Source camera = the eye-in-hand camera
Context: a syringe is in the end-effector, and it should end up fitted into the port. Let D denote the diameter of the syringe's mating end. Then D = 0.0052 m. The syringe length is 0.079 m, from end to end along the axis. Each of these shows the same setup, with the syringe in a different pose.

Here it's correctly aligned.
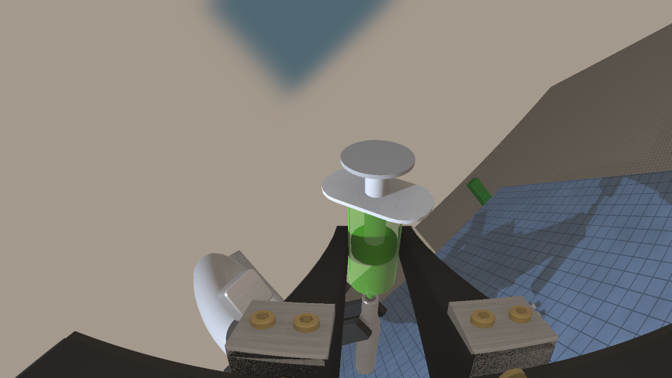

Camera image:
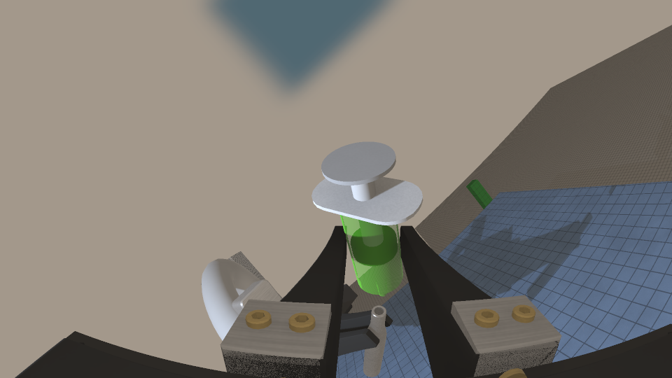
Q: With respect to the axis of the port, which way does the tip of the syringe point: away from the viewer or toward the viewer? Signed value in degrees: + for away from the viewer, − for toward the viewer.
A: 3.2
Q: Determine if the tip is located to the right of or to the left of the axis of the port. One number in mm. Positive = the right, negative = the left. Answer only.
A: 1.1
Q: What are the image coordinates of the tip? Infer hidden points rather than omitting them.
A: (383, 293)
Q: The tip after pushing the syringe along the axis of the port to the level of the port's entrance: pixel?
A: (379, 320)

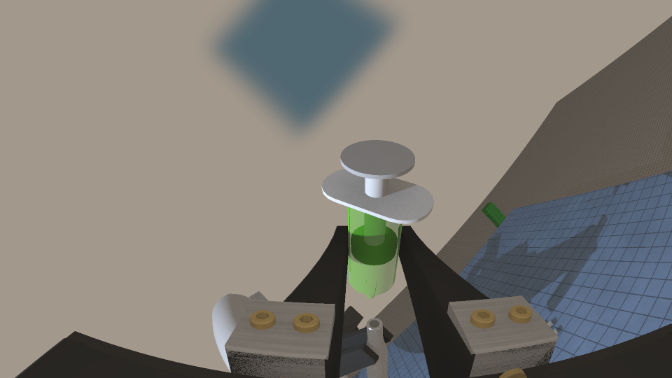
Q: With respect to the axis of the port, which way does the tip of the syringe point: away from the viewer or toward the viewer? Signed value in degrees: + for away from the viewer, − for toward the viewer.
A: 6.5
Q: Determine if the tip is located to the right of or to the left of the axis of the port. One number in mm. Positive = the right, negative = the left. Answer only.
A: -0.9
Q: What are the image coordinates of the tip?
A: (370, 295)
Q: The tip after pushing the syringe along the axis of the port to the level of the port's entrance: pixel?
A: (372, 318)

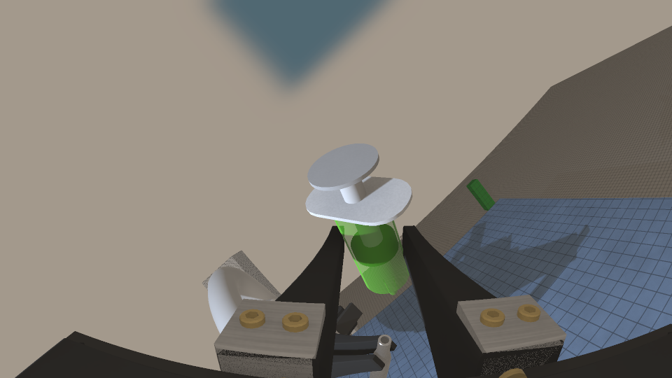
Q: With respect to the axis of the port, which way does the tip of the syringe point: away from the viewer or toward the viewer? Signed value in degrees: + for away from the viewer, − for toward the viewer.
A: 4.9
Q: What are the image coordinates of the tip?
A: (393, 291)
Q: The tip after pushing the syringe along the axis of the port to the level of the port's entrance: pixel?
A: (384, 342)

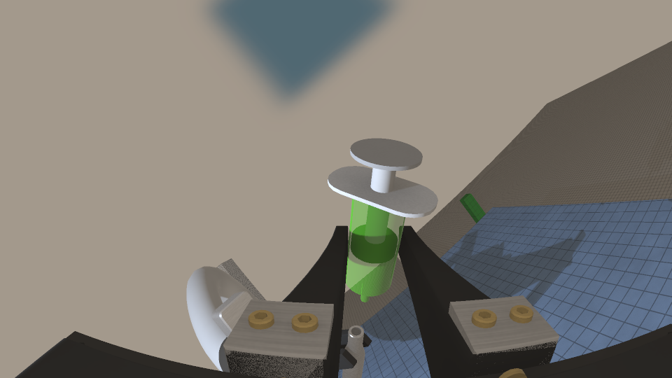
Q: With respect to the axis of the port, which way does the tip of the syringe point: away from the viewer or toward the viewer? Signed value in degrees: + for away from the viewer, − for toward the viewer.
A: -2.9
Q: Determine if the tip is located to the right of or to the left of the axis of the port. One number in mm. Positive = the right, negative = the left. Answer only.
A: 2.9
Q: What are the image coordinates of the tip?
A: (364, 299)
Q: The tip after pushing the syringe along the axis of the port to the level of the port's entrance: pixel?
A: (361, 328)

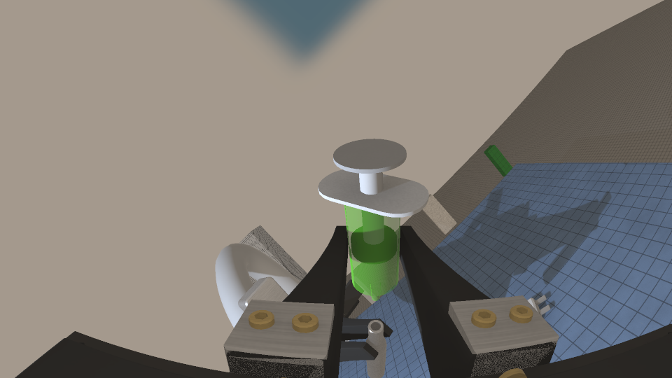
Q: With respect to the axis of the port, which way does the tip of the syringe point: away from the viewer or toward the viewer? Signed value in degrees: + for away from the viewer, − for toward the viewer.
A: -8.9
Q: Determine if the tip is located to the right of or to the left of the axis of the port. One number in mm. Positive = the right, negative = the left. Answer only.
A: 0.2
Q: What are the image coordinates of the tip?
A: (375, 297)
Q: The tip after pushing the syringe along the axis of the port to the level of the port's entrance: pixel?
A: (376, 320)

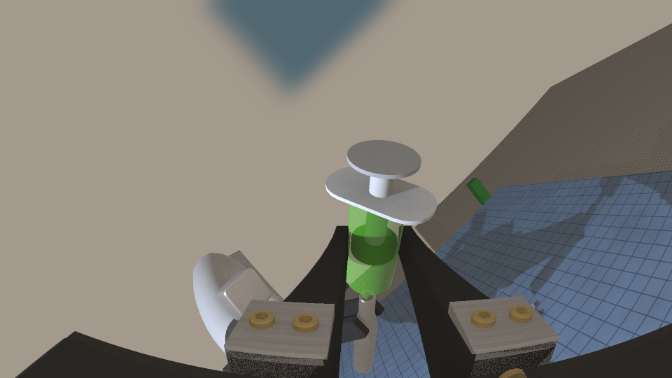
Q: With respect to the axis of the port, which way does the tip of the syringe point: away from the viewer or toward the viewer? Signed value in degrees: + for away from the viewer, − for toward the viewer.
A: -0.4
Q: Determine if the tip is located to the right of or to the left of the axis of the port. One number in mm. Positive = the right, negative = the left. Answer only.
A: -0.5
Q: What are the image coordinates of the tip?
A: (366, 295)
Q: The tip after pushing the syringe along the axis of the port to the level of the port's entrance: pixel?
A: (366, 298)
